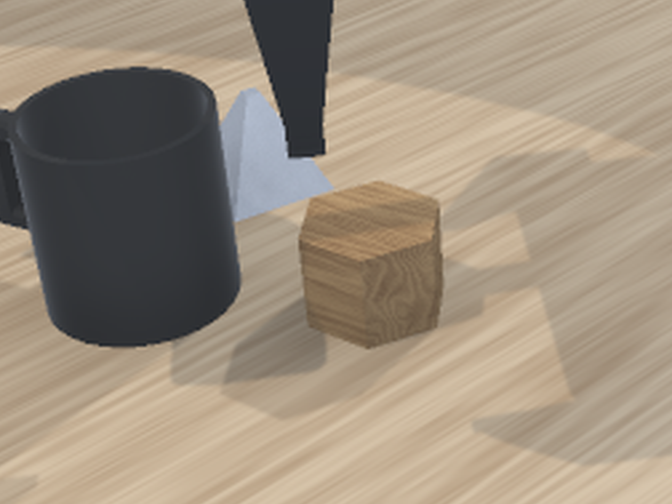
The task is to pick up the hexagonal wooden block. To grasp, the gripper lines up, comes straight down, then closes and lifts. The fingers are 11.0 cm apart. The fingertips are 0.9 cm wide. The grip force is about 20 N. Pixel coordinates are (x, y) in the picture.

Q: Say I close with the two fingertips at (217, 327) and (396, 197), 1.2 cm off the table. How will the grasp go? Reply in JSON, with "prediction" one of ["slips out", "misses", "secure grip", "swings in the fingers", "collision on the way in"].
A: {"prediction": "slips out"}
